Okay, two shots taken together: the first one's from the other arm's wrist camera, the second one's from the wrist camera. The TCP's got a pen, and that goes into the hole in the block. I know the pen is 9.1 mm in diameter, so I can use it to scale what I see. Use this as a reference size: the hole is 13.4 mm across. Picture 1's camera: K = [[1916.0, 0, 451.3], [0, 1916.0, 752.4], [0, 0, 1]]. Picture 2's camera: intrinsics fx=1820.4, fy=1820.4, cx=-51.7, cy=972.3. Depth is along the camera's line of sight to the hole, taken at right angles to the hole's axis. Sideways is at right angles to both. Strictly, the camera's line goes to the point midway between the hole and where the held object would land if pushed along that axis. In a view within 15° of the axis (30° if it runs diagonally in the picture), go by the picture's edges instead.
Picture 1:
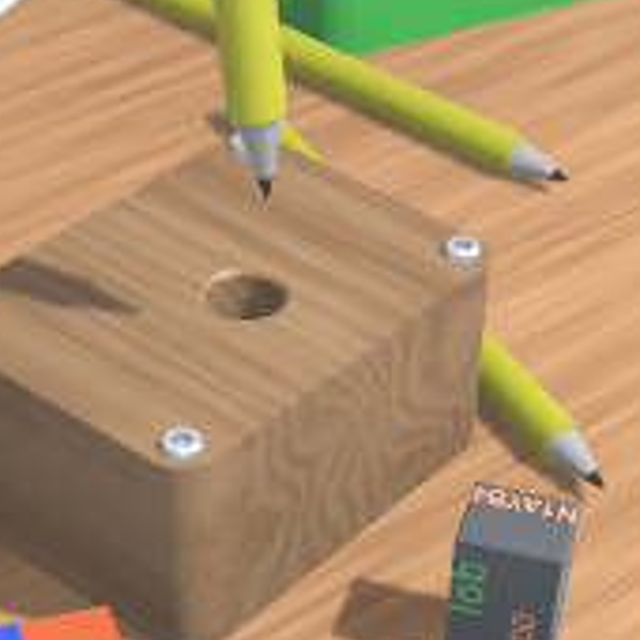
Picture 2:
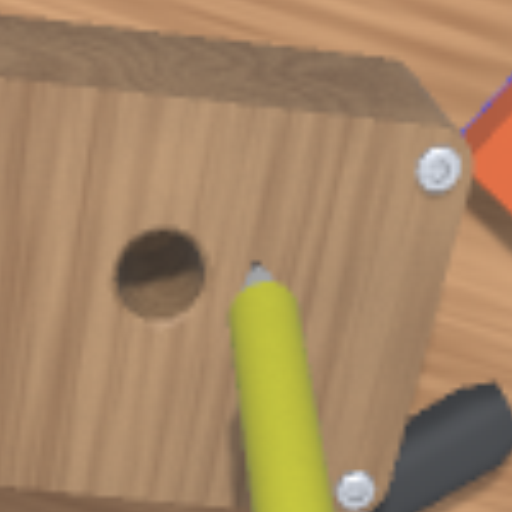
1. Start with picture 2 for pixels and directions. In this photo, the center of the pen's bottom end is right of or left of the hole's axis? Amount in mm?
right, 13.1 mm

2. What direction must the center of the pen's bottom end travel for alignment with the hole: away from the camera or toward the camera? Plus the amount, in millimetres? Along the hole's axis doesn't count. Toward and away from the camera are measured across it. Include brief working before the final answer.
Picture 2: leading end at [255, 264], hole at [161, 279]
Picture 1: leading end at [266, 195], hole at [244, 293]
Let g be the gap along the axis, d the offset away from picture 2's camera, and s the offset to the right in picture 2
s ≈ 13.1 mm
In picture 2 it looks 2.2 mm out along the axis: 0.33 g + 0.94 d - 0.06 s = 2.2
In picture 1 it looks 14.8 mm out along the axis: 0.82 g + 0.13 d - 0.56 s = 14.8
Solving: g = 28.1 mm, d = -6.7 mm
Answer: away, 6.7 mm

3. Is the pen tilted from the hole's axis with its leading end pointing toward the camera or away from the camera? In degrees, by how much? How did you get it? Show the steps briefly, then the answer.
If it were straight, the pen would be seen about 20° from end-on
It's seen about 28° from end-on
Its rear end leans 28 - 20 = 8° away from the camera, so its leading end points toward the camera
Answer: toward, 8 degrees
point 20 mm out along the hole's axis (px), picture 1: [243, 189]
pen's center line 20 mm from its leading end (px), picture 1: [252, 68]
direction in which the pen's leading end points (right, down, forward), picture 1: [0.04, 0.75, 0.66]
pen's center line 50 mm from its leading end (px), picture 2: [287, 472]
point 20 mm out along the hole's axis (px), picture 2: [173, 326]
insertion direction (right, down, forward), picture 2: [0.00, -0.63, 0.77]
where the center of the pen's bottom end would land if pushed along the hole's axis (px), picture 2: [231, 201]
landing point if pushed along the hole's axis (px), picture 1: [266, 344]
